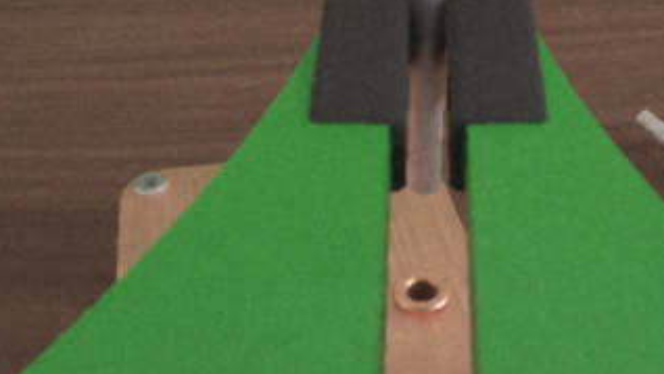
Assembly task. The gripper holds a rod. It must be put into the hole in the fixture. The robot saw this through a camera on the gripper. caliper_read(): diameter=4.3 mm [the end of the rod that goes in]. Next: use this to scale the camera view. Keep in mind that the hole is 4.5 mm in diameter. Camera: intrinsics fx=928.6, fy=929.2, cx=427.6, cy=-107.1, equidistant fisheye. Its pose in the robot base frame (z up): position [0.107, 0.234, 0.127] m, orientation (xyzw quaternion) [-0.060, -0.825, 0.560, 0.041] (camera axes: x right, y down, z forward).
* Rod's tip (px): [423, 185]
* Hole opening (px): [421, 289]
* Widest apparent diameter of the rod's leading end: 33 px
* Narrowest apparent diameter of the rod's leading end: 21 px
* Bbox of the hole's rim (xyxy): [406, 279, 436, 300]
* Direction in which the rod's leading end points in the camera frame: [-0.02, 0.92, 0.40]
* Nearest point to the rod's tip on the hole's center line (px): [421, 172]
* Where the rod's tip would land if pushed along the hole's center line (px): [424, 303]
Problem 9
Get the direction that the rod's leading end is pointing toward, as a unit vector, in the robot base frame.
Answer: [0.01, -0.03, -1.00]
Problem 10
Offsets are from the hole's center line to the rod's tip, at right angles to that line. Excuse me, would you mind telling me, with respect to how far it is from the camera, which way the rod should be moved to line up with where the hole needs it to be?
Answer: Farther from the camera
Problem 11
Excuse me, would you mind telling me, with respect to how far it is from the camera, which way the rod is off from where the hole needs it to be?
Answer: Too near the camera
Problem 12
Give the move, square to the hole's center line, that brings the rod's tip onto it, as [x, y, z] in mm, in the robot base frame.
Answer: [0.0, -2.8, 0.0]
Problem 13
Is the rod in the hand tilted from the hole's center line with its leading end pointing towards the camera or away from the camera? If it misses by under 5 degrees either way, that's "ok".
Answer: ok
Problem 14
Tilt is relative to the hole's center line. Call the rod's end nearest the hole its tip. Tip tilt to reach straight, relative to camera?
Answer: 2° toward the camera.
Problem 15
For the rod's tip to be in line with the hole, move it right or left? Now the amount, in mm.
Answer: 0.4 mm left
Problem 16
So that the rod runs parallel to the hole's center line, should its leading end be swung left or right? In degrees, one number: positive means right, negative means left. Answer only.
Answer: 1
